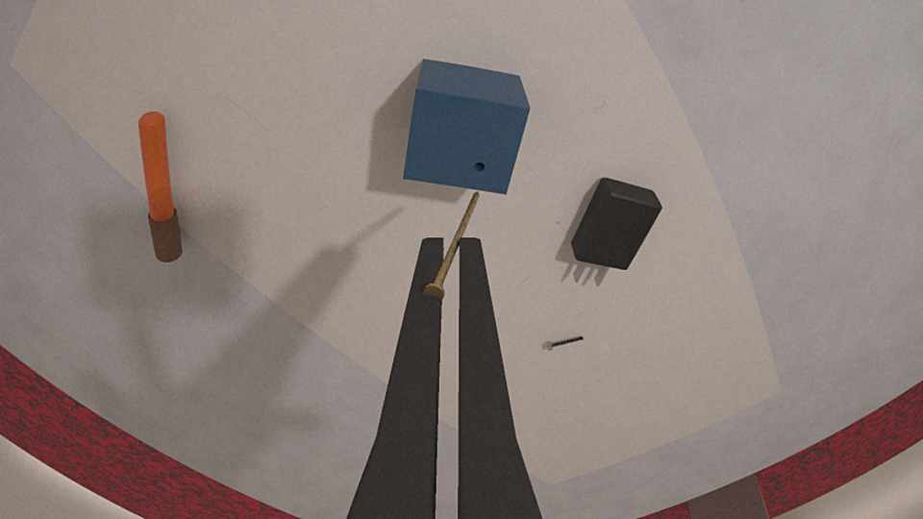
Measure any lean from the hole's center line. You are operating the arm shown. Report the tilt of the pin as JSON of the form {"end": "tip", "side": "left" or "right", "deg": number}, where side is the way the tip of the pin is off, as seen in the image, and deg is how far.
{"end": "tip", "side": "right", "deg": 10}
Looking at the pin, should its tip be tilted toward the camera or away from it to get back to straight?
toward
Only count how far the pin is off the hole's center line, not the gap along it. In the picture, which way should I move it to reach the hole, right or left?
right
